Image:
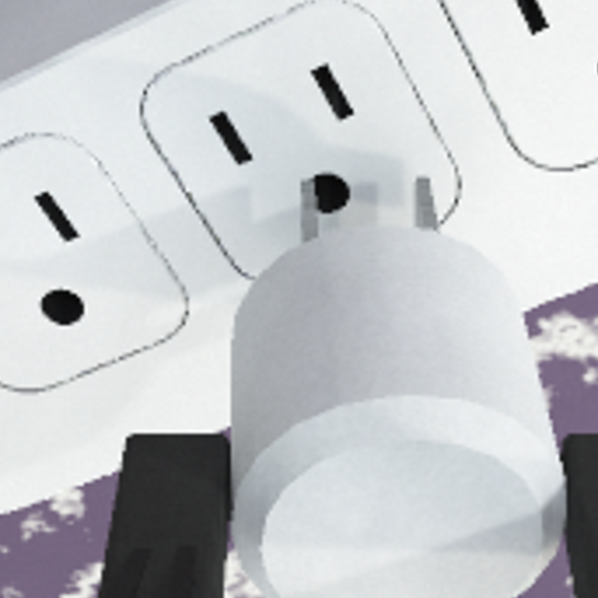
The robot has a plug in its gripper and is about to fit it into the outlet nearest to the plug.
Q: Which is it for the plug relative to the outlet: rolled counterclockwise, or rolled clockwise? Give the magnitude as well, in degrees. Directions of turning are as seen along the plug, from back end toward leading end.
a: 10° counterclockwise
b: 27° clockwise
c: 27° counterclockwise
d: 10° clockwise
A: b

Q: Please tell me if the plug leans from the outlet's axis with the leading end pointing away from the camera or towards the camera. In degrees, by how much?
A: towards, 1°

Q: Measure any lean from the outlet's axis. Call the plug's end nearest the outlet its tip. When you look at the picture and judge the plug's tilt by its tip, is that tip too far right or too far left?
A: The tip is too far left.

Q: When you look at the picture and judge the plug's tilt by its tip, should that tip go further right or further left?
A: The tip should go further right.

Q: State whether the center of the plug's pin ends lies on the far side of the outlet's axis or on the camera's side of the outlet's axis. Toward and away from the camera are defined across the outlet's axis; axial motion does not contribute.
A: far side

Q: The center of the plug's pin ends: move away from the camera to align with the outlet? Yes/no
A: no

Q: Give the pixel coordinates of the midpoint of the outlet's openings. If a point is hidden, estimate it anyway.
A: (302, 152)

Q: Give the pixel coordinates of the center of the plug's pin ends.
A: (364, 240)

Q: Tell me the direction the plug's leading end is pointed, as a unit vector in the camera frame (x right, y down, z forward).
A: [-0.06, -0.60, 0.80]

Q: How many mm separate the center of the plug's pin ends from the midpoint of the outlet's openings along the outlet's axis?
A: 3 mm

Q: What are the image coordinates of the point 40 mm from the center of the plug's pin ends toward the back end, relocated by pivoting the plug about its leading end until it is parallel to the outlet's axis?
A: (362, 470)

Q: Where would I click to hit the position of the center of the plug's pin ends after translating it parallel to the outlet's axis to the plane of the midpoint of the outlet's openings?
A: (364, 225)

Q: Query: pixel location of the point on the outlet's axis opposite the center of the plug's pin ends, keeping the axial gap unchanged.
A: (302, 166)
